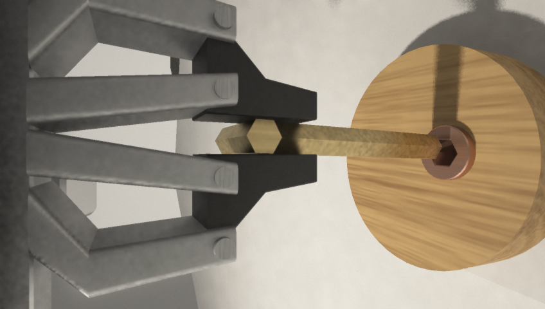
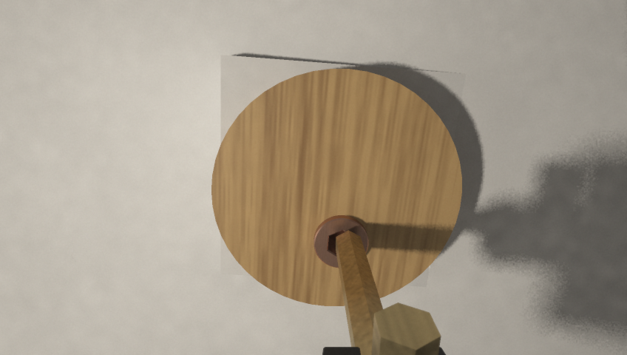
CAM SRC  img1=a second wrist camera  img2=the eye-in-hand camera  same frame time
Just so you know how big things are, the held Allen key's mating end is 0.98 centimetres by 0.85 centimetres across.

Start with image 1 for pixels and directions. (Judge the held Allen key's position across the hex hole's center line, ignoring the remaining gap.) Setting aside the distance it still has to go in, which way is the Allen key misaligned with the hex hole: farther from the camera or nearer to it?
Farther

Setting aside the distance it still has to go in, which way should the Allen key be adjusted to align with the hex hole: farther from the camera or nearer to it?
Nearer

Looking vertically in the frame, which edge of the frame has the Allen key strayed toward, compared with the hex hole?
The top edge

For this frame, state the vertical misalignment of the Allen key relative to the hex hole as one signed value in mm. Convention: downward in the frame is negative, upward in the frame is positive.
+1.9 mm

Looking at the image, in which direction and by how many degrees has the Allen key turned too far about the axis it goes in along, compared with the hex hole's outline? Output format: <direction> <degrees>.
counterclockwise 4

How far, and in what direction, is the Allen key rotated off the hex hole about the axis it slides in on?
4 degrees counterclockwise

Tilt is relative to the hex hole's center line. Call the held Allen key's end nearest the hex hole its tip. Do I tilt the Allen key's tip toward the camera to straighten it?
Yes.
